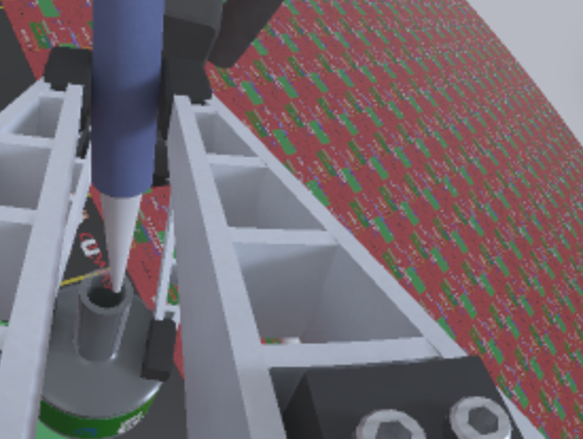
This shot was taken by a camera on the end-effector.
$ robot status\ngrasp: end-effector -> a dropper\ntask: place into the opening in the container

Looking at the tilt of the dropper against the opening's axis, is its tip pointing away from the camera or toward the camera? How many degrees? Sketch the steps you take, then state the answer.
Tip at (116, 289)
50 mm back along its center line: (123, 124)
If it were straight, that would be at (142, 164)
The difference has a component of 41.9 px away from the camera
At about 3.64 px/mm, that's 41.9 / 3.64 = 11.5 mm
Its rear end leans asin(11.5 / 50) = 13° that way, so its tip points toward the camera
Answer: 13° toward

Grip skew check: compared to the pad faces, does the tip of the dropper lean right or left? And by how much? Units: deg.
5° right

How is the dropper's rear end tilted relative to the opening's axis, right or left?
left

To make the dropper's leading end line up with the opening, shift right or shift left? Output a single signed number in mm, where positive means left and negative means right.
+2.6

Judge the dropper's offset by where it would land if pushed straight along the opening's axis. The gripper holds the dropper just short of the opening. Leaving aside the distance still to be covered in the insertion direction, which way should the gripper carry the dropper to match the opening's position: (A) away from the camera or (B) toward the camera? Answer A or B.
A
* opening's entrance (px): (106, 290)
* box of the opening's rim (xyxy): [86, 274, 126, 308]
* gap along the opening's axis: 11.9 mm
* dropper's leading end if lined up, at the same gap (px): (110, 269)
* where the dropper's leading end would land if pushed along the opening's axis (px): (112, 310)
